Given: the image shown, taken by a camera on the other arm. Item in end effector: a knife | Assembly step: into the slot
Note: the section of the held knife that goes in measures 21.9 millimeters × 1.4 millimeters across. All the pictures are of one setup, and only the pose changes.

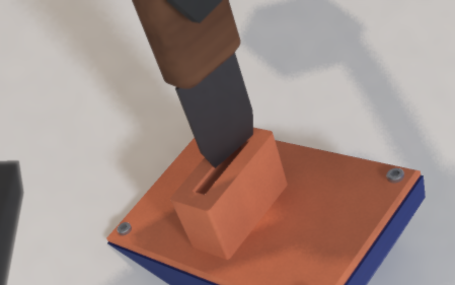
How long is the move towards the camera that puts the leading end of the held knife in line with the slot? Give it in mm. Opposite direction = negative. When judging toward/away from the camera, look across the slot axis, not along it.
4.2
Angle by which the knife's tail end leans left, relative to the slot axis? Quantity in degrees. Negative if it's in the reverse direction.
0
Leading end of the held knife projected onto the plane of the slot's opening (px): (233, 151)
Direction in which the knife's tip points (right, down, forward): [0.36, 0.60, 0.72]

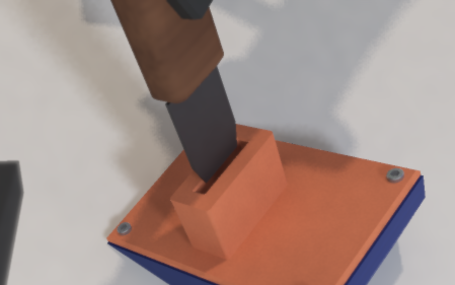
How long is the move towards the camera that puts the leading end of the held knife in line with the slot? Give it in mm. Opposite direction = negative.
0.0
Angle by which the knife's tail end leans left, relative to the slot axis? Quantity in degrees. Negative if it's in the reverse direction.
0
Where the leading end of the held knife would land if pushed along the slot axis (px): (221, 165)
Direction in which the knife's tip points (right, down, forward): [0.35, 0.60, 0.72]

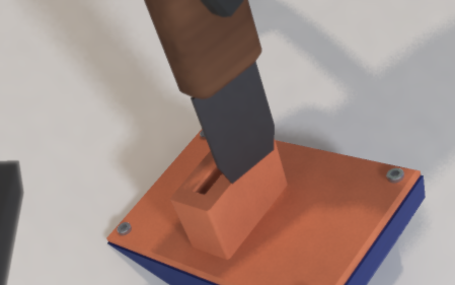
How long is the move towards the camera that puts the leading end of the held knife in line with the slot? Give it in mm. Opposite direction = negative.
-9.9
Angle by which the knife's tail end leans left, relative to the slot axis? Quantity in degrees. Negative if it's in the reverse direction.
0
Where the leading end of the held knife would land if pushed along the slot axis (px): (255, 174)
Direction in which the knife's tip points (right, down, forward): [0.36, 0.62, 0.69]

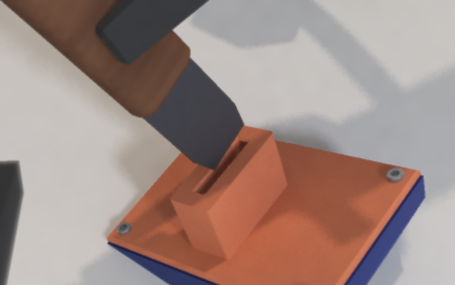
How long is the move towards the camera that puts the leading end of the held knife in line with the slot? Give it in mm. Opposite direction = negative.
3.3
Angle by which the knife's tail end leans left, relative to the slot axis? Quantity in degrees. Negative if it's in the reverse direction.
21
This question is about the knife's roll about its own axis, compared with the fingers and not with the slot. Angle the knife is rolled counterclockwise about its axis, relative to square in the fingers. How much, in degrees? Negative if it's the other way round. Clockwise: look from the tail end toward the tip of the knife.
14
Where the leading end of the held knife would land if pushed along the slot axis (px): (231, 154)
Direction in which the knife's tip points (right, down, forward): [0.65, 0.40, 0.64]

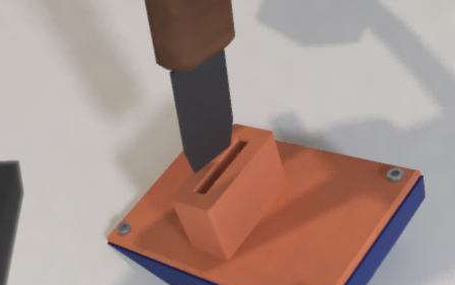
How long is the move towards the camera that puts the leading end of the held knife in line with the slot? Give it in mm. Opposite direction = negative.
-5.7
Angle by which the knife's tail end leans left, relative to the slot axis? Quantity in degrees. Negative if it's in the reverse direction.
-11
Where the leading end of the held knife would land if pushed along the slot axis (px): (220, 178)
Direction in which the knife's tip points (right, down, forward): [0.20, 0.74, 0.64]

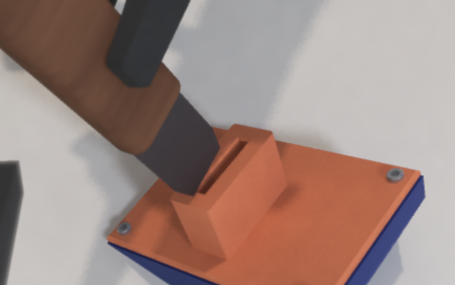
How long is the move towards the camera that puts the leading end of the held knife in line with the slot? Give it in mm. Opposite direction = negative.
-4.8
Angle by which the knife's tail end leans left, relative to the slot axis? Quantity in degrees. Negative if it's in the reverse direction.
15
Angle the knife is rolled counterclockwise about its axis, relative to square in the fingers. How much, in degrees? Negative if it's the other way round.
-11
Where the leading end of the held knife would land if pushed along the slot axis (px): (209, 180)
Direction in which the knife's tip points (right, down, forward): [0.53, 0.31, 0.79]

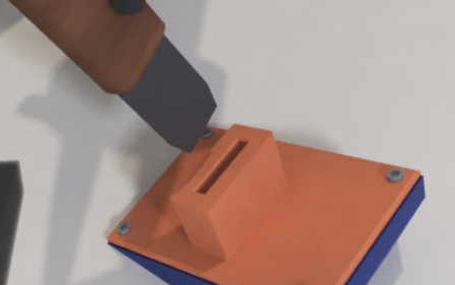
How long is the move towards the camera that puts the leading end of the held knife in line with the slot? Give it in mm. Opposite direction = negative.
4.2
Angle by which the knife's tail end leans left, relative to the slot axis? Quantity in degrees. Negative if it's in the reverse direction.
18
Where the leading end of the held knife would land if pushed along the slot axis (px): (214, 159)
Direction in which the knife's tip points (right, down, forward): [0.61, 0.41, 0.68]

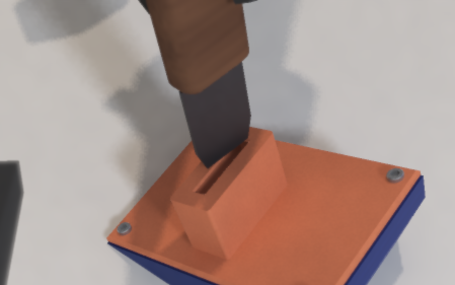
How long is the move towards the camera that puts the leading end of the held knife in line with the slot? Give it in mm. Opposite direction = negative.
4.0
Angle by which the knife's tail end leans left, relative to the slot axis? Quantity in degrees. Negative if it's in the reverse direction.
-5
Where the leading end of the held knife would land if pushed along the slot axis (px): (227, 154)
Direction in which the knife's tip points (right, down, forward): [0.25, 0.55, 0.80]
